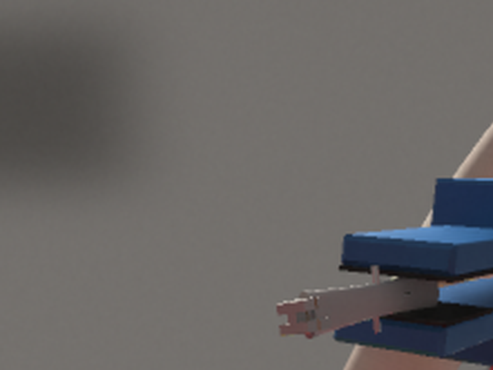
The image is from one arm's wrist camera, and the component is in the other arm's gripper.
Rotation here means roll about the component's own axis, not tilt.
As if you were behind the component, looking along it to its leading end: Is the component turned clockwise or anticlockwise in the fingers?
Clockwise
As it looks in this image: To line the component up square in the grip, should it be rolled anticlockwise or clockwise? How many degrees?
Clockwise, 15 degrees
